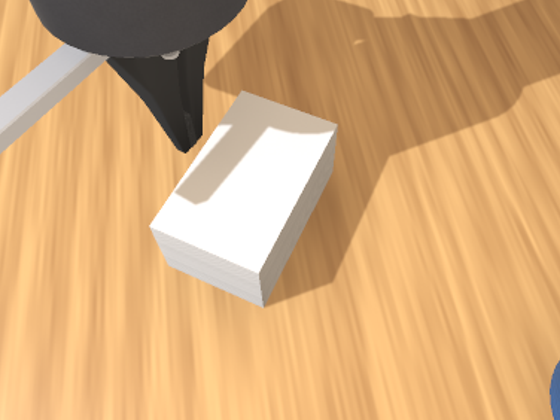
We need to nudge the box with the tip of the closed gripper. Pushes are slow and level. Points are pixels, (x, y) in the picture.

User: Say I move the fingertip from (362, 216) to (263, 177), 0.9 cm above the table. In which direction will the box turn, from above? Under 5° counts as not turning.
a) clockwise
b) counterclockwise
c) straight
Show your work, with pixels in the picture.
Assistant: In the picture, it goes mostly left.
The center of mass is at (252, 195). Projected to the push's height, it's at (253, 204).
The push's line passes above the center of mass.
Pushing left, above the center of mass, turns it counterclockwise.
Answer: b
